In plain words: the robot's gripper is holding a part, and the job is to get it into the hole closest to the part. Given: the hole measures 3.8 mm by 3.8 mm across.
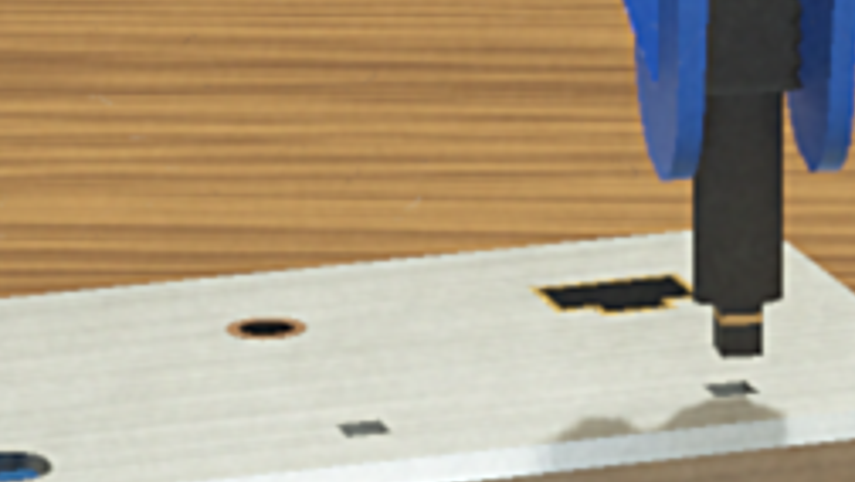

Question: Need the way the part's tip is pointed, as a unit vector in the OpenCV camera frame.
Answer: [-0.01, 0.94, 0.34]

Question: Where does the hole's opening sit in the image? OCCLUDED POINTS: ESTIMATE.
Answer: (730, 389)

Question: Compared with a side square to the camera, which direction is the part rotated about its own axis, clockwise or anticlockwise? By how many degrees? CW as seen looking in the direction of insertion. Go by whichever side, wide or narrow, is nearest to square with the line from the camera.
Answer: Unclear from this view: probably between 0° and 37° anticlockwise. A closer look or another angle would help.

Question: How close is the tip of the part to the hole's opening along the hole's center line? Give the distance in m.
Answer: 0.0039 m

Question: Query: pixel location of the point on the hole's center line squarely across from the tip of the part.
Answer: (730, 343)

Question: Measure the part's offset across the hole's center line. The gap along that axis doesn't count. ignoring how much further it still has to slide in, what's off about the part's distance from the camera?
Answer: it's too close

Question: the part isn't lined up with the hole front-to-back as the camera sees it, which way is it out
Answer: forward, toward the camera

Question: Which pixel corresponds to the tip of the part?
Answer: (738, 352)

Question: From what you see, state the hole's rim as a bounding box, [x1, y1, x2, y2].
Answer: [701, 380, 760, 397]

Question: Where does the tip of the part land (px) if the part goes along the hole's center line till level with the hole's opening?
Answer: (738, 398)

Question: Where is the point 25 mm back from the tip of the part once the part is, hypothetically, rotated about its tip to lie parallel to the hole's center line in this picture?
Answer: (734, 49)

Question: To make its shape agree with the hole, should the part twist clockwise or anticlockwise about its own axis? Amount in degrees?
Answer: Unclear from this view: probably between 10° clockwise and 26° anticlockwise. I'd look again from closer, or from another side.

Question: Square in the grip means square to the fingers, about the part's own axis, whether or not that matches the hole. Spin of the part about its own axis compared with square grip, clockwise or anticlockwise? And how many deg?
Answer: Unclear from this view: probably between 19° clockwise and 18° anticlockwise. A closer look or another angle would help.

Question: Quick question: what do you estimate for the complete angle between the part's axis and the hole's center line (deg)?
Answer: 0°
